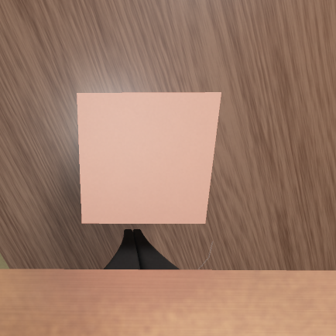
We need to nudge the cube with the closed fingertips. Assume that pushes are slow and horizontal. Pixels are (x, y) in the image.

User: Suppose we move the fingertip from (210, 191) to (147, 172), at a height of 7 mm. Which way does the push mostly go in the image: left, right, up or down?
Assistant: left

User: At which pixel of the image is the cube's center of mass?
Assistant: (137, 152)

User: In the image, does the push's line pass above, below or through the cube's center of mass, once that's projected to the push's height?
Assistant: Below it

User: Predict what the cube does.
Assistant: It slides, and turns clockwise by about 30° (seen from above).
